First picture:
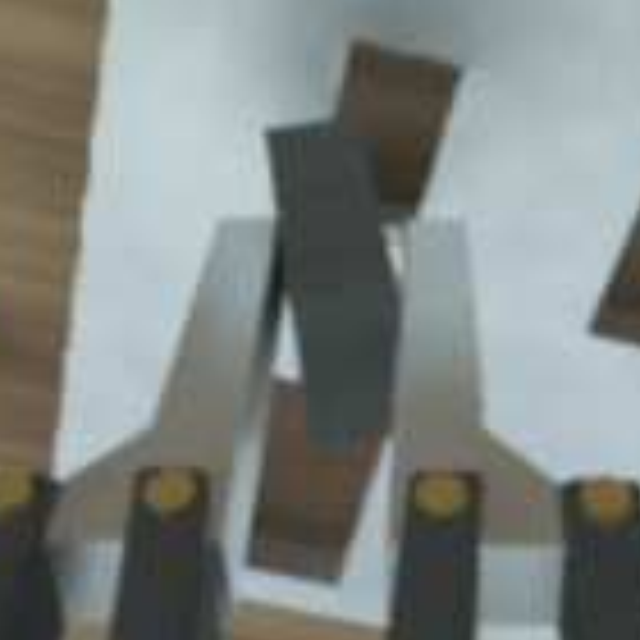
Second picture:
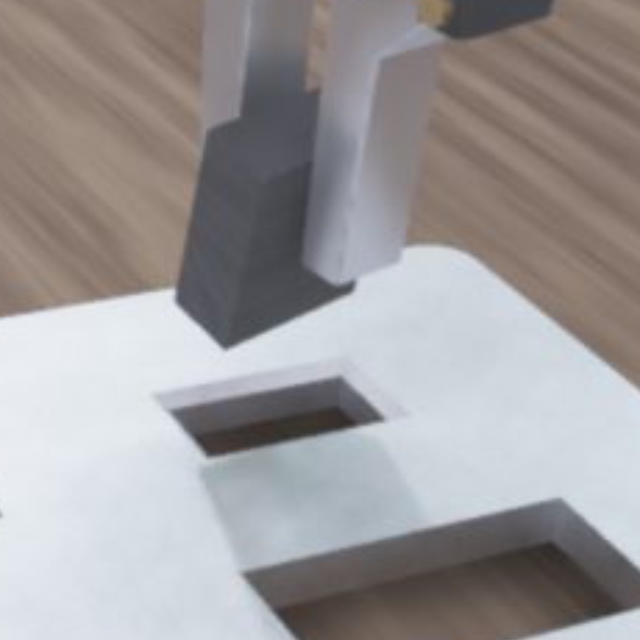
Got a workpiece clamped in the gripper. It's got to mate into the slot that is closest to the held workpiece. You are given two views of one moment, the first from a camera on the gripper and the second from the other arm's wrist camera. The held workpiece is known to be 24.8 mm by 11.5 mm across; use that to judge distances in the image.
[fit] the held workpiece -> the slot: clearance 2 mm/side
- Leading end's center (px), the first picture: x=318, y=197
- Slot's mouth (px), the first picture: x=383, y=148
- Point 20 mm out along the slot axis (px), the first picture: x=365, y=242
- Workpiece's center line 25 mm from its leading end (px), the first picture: x=347, y=340
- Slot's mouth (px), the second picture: x=280, y=404
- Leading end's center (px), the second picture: x=264, y=297
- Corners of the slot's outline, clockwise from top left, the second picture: x=167, y=397, x=342, y=363, x=393, y=412, x=213, y=449
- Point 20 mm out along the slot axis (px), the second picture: x=289, y=277
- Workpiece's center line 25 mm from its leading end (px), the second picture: x=299, y=155
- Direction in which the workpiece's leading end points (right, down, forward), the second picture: [-0.17, 0.59, 0.79]
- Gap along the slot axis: 13.7 mm
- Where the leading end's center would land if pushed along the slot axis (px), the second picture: x=259, y=382
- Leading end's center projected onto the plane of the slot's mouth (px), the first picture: x=333, y=136
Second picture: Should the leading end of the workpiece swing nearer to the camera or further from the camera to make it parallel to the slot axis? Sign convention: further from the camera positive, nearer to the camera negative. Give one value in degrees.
-14
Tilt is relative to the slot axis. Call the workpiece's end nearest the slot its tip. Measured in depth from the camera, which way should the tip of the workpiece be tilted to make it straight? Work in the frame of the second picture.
Toward the camera
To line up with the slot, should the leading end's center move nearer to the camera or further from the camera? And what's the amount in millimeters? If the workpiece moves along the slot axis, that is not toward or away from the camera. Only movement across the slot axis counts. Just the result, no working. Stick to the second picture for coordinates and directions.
Nearer, 6.1 mm
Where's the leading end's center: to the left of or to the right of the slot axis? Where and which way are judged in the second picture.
Left
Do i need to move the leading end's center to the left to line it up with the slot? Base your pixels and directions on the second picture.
No
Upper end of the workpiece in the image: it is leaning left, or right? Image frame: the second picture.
right
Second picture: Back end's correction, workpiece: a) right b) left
b
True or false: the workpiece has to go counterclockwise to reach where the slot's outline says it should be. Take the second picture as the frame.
False.
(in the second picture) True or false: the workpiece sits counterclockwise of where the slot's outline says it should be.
True.
